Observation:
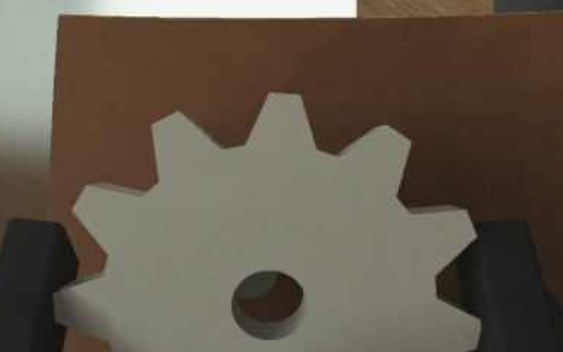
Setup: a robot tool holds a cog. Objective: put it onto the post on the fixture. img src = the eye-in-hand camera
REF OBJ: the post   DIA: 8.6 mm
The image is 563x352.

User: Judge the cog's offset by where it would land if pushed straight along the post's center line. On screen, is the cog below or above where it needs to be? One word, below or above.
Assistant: below
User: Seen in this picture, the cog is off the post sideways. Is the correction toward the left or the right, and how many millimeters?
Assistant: Toward the left, 3 mm
